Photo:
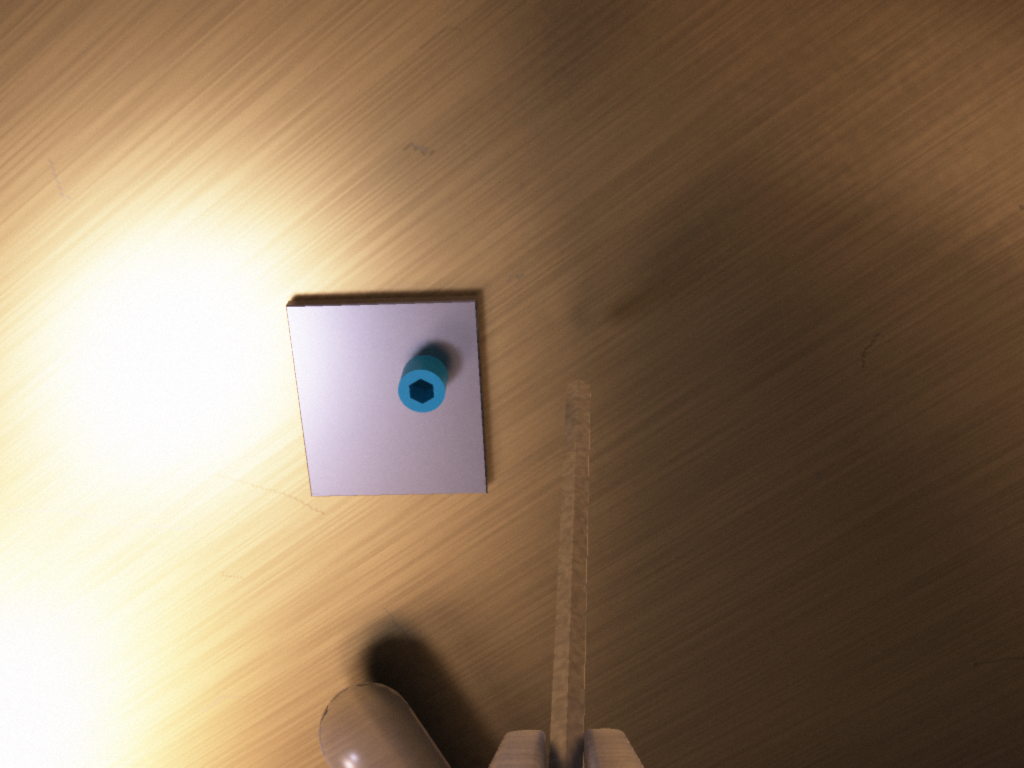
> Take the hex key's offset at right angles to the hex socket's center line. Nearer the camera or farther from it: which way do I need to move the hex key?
Farther from it.

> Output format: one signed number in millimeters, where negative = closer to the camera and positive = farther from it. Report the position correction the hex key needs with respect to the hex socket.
6.5

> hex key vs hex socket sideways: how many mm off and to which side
25.6 mm, right

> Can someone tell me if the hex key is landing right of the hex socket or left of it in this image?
It's landing right of it.

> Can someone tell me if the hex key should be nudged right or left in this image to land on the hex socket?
It should be nudged left.

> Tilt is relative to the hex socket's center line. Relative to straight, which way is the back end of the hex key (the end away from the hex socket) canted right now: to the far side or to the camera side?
Far side
